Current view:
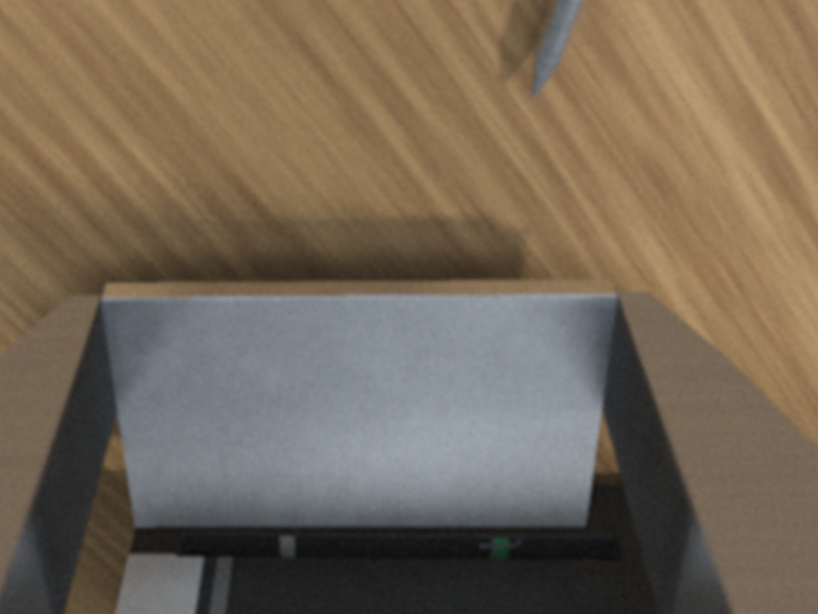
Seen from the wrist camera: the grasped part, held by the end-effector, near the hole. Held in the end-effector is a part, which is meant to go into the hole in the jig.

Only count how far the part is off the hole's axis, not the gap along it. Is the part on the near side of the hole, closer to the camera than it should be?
Yes
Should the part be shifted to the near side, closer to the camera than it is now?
No
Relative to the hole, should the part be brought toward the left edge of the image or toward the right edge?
It should be brought toward the right edge.
